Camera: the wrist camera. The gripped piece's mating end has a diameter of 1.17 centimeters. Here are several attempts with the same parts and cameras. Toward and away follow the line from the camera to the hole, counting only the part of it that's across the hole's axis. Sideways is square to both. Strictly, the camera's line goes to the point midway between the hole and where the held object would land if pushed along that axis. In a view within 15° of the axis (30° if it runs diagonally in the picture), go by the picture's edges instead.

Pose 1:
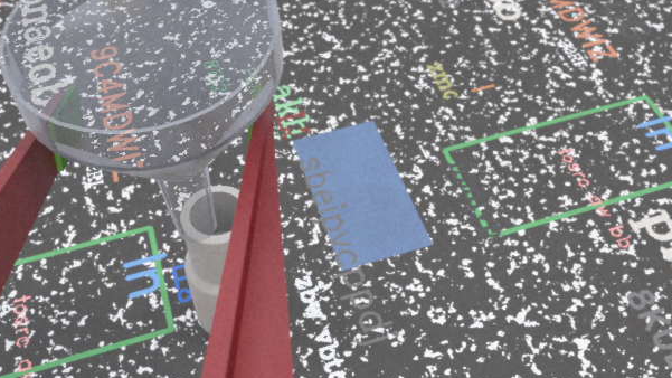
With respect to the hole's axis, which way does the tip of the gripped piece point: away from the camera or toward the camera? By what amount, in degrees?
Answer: away, 2°

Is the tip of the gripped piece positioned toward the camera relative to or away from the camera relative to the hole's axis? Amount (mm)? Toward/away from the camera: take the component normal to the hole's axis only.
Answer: toward, 10.3 mm
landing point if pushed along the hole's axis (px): x=202, y=250

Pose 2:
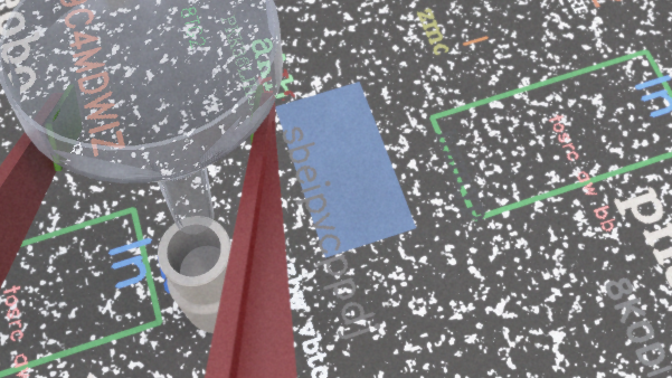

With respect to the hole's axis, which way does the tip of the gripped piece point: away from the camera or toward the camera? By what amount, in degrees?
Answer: toward, 8°

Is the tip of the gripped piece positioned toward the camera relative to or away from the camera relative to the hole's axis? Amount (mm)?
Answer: away, 1.8 mm
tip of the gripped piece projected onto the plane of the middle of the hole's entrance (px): x=204, y=236
